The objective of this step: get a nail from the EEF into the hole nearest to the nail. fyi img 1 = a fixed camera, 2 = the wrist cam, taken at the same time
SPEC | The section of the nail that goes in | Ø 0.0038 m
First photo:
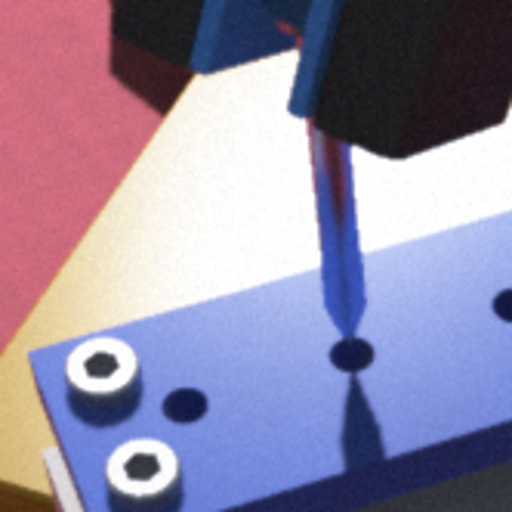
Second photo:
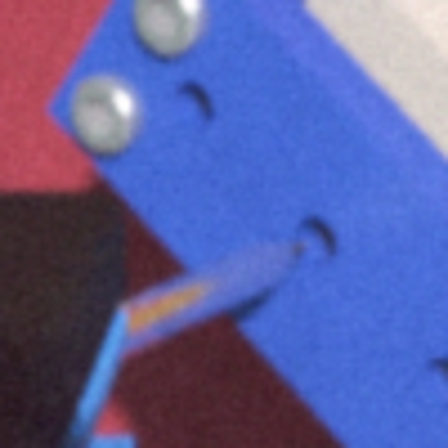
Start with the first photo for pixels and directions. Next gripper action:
It's lined up and straight, so slide it straight in.
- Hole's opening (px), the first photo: (351, 354)
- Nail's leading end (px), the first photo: (349, 342)
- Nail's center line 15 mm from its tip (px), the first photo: (338, 235)
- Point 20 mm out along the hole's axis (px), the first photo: (334, 209)
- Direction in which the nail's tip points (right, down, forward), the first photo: [-0.07, 0.55, 0.84]
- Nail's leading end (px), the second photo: (303, 245)
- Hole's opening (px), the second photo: (315, 241)
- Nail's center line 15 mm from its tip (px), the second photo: (186, 301)
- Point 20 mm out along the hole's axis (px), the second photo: (157, 312)
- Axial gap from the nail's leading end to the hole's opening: 0.17 cm
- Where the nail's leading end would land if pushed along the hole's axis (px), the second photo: (315, 240)
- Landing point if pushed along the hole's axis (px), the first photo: (350, 354)
